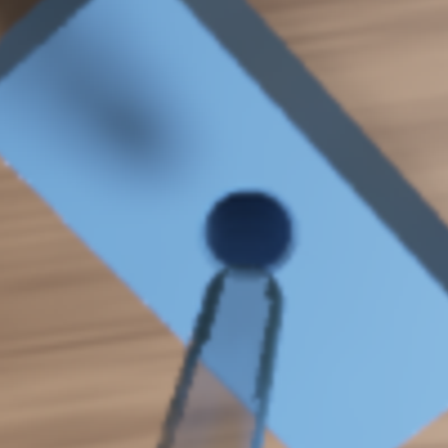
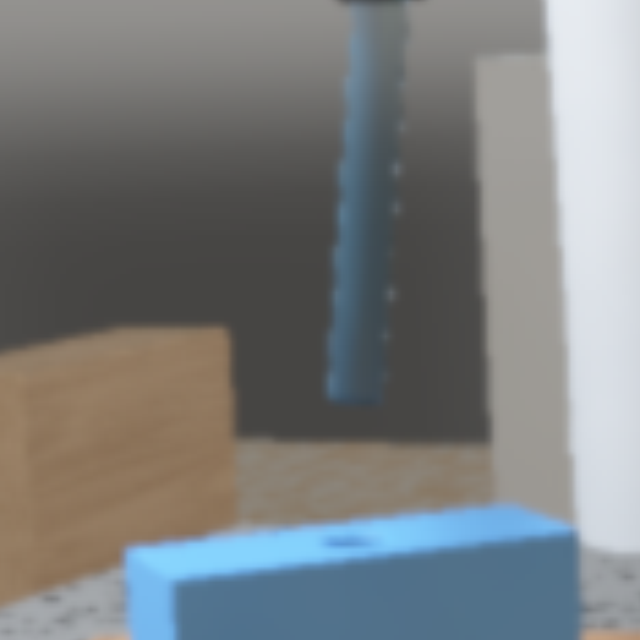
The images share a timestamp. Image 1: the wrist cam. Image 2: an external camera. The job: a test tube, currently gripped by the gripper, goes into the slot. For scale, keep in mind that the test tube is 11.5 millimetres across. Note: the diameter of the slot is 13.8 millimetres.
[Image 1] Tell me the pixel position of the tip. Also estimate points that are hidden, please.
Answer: (244, 301)
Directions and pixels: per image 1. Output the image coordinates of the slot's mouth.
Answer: (247, 233)
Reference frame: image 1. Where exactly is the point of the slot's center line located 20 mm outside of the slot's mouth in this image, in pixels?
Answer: (247, 281)
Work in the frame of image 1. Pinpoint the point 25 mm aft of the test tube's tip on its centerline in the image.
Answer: (230, 359)
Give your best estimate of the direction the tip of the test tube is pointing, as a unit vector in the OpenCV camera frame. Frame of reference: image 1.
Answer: [0.05, -0.27, 0.96]
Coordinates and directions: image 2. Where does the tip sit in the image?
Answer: (355, 400)
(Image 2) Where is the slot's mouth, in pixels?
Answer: (357, 540)
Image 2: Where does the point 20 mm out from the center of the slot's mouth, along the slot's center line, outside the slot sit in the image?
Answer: (352, 445)
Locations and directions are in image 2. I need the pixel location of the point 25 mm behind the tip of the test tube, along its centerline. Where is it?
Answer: (363, 281)
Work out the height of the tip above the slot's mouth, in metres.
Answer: 0.0295
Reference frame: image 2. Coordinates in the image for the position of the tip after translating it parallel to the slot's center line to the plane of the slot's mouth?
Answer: (362, 539)
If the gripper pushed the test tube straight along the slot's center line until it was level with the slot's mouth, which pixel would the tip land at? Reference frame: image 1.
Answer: (244, 227)
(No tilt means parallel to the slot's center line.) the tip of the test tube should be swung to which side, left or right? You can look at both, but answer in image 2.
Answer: right
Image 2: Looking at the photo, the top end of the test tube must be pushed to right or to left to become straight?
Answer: left
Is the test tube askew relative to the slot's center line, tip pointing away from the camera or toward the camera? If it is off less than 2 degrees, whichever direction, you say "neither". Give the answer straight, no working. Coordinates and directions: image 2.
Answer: neither
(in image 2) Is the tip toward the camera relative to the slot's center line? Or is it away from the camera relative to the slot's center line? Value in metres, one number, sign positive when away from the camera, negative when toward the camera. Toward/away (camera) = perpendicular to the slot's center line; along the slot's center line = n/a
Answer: 0.0000
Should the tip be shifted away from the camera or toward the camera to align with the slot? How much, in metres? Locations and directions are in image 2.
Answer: 0.0000 m
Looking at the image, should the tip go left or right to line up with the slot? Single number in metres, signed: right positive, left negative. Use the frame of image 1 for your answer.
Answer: 0.0005
